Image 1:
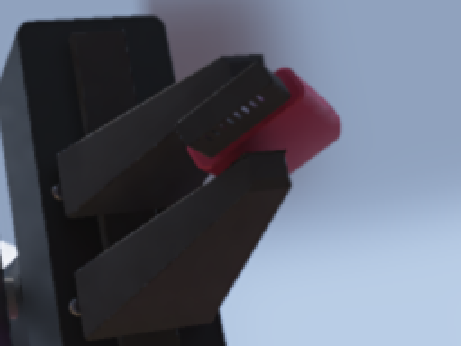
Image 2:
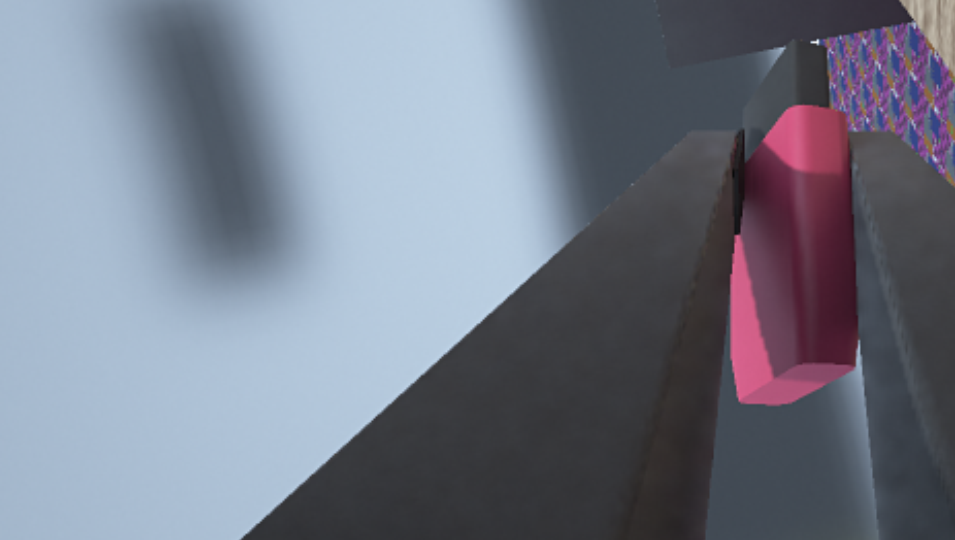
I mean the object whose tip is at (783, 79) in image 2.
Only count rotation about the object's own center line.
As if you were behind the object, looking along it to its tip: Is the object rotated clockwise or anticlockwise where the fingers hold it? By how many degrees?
22 degrees clockwise
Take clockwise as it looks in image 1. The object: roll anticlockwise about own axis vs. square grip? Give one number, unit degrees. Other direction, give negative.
22
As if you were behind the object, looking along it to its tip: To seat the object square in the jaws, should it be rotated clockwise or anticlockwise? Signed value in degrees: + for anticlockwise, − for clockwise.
22
